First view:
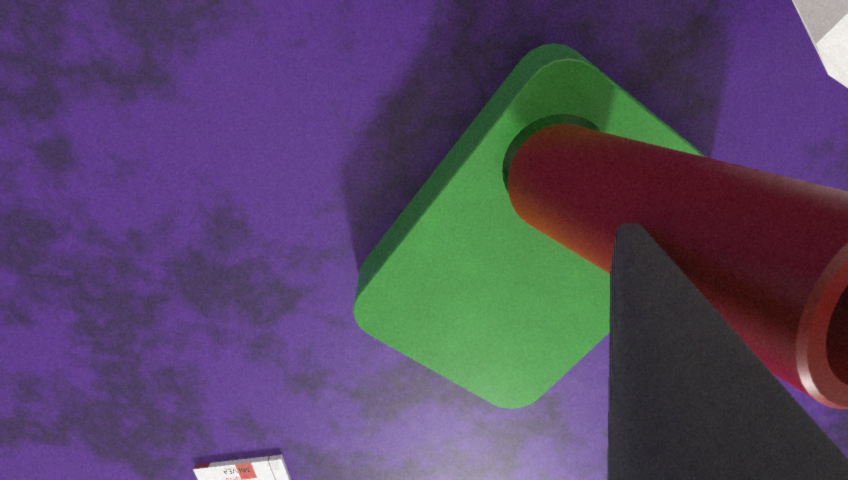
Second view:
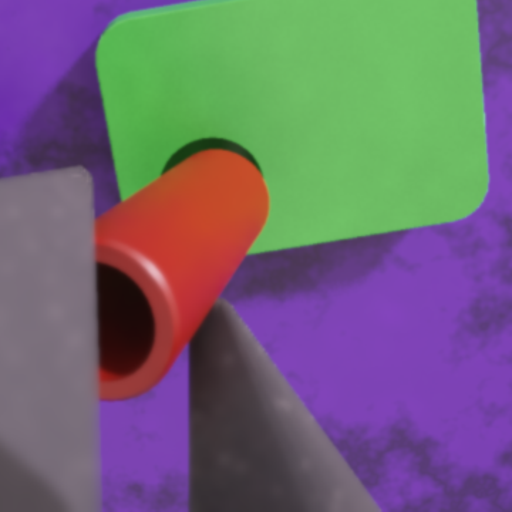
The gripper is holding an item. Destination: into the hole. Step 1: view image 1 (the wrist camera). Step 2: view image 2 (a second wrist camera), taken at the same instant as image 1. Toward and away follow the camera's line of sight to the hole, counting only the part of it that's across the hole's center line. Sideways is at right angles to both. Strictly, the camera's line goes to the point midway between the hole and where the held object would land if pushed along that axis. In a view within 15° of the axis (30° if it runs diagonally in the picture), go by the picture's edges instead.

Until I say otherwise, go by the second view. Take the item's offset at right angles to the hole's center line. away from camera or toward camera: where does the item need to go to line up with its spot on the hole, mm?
toward camera, 1.1 mm
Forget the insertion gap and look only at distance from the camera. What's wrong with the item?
Too far from the camera.
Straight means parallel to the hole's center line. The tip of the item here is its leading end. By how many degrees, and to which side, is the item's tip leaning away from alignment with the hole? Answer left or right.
16.5 degrees, right
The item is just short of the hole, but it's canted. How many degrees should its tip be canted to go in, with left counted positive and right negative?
+16.5°
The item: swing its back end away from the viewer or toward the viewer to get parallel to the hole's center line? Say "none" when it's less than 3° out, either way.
Away
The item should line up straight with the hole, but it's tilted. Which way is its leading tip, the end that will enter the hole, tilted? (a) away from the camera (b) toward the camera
a
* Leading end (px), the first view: [557, 178]
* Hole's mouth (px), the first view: [557, 167]
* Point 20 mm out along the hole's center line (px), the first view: [575, 203]
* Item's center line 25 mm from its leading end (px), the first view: [622, 205]
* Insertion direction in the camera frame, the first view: [0.00, -0.47, 0.88]
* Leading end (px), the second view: [217, 201]
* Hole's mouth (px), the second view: [211, 188]
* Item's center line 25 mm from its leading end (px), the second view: [190, 228]
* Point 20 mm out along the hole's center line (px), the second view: [220, 216]
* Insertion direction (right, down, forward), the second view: [-0.01, -0.23, 0.97]
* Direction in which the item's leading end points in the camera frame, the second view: [0.32, -0.13, 0.94]
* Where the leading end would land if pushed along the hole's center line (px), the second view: [214, 192]
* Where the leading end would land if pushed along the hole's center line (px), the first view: [551, 167]
